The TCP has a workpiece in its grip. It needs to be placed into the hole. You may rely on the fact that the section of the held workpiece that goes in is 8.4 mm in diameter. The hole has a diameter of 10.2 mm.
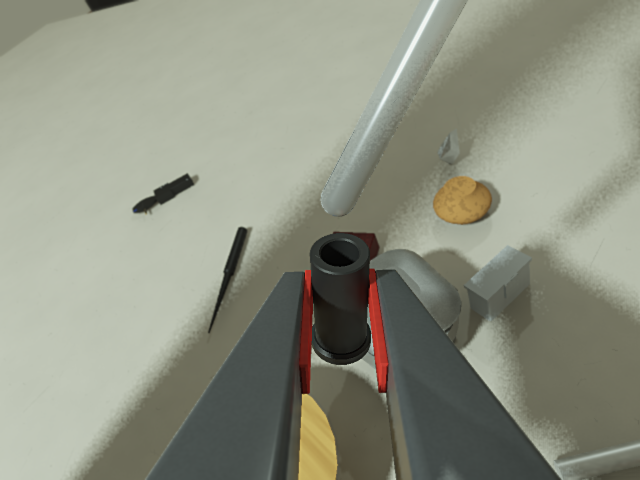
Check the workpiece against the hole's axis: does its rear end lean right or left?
Right

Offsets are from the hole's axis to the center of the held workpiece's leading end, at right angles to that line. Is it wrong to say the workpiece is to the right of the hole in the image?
Yes

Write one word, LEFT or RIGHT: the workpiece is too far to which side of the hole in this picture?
LEFT
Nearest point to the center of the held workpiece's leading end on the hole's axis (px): (339, 207)
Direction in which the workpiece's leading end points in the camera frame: [-0.44, 0.81, 0.38]
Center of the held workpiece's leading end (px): (330, 213)

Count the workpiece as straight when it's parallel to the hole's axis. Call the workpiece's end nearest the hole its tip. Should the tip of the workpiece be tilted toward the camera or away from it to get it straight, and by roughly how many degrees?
Away from the camera, 17°

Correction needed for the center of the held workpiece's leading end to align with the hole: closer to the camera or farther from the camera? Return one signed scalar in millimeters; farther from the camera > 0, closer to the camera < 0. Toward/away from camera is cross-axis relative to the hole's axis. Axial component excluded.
+2.4
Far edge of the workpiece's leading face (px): (329, 210)
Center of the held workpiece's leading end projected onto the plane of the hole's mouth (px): (331, 258)
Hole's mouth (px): (339, 251)
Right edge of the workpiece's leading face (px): (337, 216)
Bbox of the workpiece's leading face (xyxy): [323, 209, 337, 217]
